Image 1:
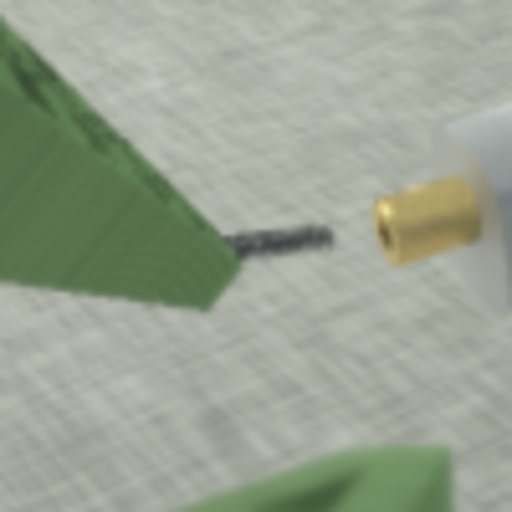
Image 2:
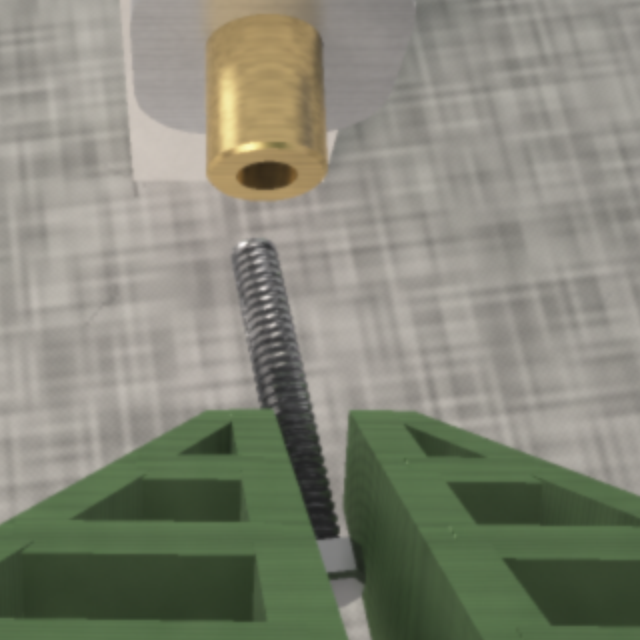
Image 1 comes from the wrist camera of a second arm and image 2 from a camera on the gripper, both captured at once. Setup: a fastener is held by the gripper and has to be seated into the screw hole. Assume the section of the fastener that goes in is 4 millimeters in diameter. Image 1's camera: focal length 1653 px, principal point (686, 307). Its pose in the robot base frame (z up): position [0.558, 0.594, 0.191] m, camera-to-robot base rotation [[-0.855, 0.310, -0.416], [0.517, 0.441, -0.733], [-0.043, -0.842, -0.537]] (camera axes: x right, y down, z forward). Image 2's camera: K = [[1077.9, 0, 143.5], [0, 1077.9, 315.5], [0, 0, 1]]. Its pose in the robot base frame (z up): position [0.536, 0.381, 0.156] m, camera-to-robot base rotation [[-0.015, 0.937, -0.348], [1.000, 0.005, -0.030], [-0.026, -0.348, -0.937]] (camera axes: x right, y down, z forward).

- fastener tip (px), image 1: (329, 236)
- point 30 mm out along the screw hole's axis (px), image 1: (184, 296)
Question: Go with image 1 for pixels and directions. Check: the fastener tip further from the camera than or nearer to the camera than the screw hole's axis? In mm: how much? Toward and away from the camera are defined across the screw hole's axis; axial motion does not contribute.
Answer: 0.5 mm further
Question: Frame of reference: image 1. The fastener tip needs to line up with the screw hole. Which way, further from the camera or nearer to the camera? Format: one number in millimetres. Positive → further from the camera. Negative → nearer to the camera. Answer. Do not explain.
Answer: -0.5
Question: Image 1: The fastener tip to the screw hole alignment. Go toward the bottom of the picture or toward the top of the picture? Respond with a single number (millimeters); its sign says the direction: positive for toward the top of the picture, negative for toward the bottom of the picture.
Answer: -2.0
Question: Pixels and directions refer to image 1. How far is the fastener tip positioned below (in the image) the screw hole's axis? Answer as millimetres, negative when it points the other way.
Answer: -2.0
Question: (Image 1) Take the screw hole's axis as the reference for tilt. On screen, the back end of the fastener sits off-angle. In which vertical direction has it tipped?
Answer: Up
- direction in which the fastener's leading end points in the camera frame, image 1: [0.76, -0.14, 0.63]
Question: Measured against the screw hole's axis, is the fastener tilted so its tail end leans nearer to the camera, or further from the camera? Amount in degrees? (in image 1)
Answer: 13.9° nearer
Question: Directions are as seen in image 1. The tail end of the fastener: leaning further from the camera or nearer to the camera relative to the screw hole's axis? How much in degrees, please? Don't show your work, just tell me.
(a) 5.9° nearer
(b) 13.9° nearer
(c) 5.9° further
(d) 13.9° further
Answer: b
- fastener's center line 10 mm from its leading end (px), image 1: (265, 244)
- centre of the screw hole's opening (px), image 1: (385, 233)
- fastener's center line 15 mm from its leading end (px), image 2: (285, 405)
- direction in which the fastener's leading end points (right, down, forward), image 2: [-0.11, -0.81, 0.58]
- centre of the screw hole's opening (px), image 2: (266, 176)
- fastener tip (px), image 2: (253, 251)
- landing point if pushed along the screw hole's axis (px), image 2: (251, 167)
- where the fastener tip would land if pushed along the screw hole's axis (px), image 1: (379, 220)
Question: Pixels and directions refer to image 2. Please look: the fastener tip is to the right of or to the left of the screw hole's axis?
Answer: left
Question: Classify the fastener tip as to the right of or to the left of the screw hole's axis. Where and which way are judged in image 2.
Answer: left
